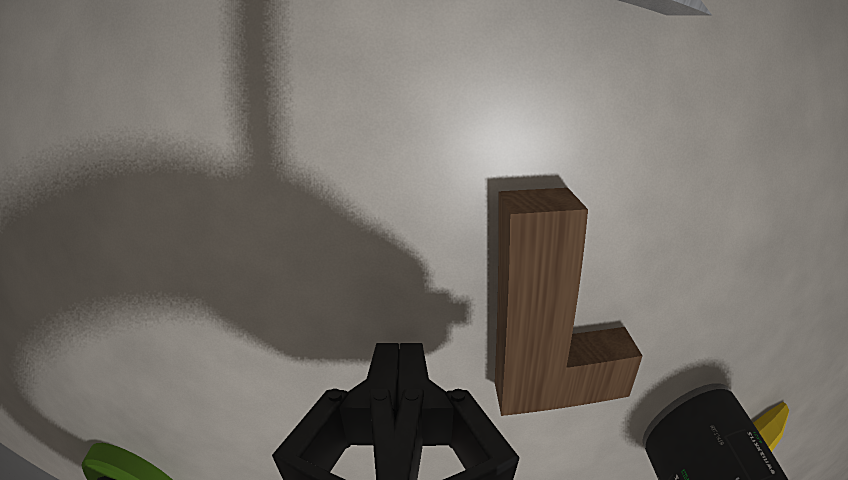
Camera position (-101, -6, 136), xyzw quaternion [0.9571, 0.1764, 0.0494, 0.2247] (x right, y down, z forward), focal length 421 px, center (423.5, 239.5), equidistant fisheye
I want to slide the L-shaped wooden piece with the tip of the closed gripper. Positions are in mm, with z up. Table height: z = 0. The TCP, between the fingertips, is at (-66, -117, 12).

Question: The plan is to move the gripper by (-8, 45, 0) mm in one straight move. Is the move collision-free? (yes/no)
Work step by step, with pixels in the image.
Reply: Path of the gripper's tip: (400, 363) to (421, 266)
Height above the table: 12 mm to 12 mm
Nothing is in the way.
Answer: yes
